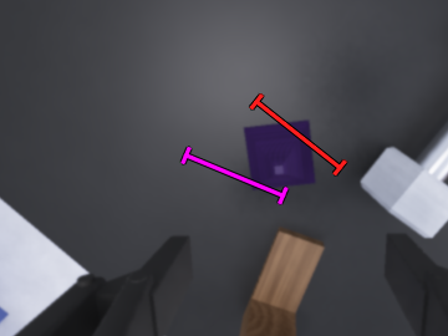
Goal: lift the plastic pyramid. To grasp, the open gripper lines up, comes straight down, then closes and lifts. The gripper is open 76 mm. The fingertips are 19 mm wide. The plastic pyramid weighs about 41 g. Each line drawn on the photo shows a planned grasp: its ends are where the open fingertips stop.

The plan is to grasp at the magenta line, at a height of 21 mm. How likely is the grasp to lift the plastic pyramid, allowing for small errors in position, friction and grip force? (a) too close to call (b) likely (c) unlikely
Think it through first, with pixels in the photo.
Open fingertips: [186, 155] and [282, 195]
Way in: clear.
The fingers overlap it by 10 mm from their tips.
They only catch its edge, so the first finger pushes it aside.
Answer: c
